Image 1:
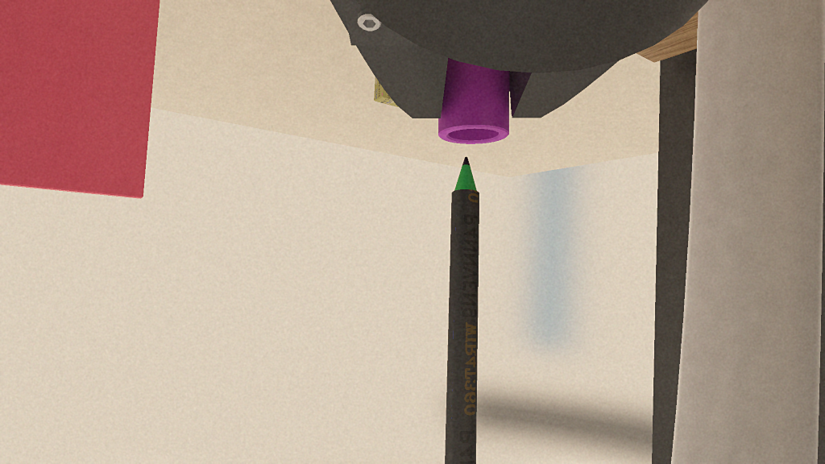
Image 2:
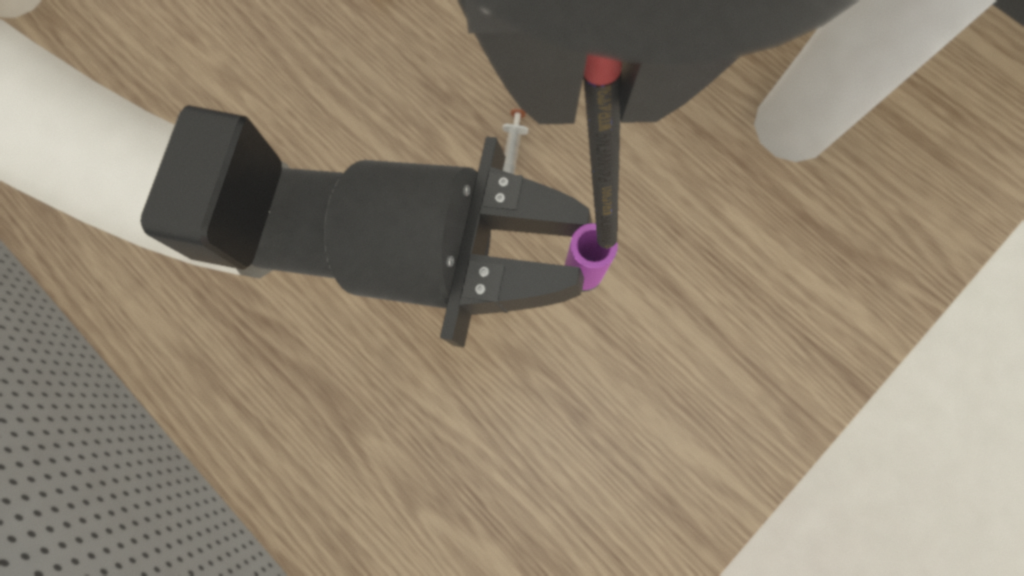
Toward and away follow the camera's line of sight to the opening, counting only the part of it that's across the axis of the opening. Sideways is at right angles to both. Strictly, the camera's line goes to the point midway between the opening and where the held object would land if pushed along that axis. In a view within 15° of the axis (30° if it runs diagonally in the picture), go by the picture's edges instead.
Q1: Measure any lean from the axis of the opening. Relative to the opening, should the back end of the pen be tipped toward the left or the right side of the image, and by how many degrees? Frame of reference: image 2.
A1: Toward the right side, 8 degrees
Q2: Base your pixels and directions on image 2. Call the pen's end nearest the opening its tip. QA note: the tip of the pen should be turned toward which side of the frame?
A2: Left
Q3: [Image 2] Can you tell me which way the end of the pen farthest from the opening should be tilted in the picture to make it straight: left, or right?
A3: Right
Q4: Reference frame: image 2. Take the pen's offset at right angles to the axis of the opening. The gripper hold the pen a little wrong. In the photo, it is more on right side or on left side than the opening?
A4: Right side
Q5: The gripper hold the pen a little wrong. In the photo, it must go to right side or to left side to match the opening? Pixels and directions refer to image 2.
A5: Left side
